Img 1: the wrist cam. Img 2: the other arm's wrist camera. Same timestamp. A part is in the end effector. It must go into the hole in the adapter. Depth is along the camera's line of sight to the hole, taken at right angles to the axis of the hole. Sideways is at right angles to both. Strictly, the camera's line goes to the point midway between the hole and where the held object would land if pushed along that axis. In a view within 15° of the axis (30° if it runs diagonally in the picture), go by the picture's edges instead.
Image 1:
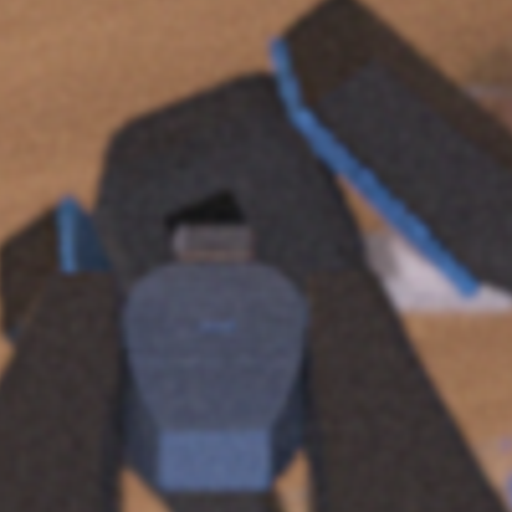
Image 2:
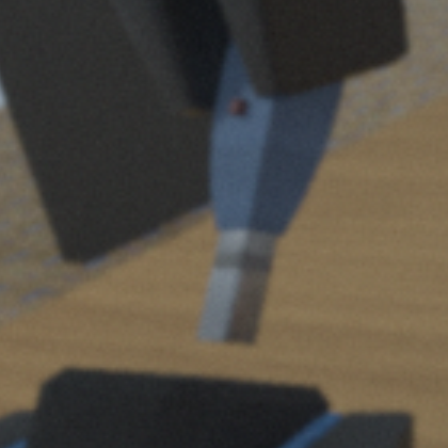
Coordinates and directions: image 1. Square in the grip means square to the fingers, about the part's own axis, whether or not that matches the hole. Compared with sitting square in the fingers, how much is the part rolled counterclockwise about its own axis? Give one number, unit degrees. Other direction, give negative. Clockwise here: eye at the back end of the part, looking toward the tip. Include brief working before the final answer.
Across its tip, its midline runs from [177, 246] to [252, 246]
Square in the fingers, that would run from [177, 246] to [252, 246]
So it's rolled about 0°
Answer: 0
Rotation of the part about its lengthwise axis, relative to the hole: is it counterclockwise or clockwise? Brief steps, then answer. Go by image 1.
Across its tip, its midline runs from [177, 246] to [252, 246]
Matched to the hole, that would run from [180, 260] to [249, 233]
So it's rolled about 23° clockwise
Answer: Clockwise
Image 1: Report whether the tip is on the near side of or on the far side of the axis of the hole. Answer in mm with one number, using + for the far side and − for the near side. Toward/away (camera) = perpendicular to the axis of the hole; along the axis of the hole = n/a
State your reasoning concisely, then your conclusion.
Image 1: tip at [215, 246], hole at [205, 222]
Image 2: tip at [225, 342], hole at [224, 378]
Let g be the gap along the axis, d the offset away from image 1's camera, and s the offset to the right in image 1
s ≈ 0.7 mm
In image 1 it looks 1.7 mm out along the axis: 0.29 g + 0.96 d - 0.01 s = 1.7
In image 2 it looks 2.9 mm out along the axis: 1.0 g - 0.01 d - 0.02 s = 2.9
Solving: g = 2.9 mm, d = 0.9 mm
Answer: 0.9
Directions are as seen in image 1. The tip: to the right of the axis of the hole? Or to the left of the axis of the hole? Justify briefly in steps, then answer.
Tip at [215, 246], hole at [205, 222]
Gap along the axis ≈ 3.0 mm
Pushed straight in, it lands at [215, 234]
Its miss has a component of 9.7 px right
Scale that way ≈ 14.39 px/mm
Offset = 9.7 / 14.39 = 0.7 mm
Answer: Right
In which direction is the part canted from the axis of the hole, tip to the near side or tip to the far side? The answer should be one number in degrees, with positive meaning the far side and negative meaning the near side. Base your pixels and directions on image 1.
0
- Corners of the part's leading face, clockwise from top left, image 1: [177, 225], [252, 225], [252, 267], [177, 267]
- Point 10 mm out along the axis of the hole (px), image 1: [204, 265]
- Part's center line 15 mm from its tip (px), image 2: [262, 173]
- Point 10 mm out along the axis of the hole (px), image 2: [248, 262]
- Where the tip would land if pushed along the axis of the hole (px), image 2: [218, 377]
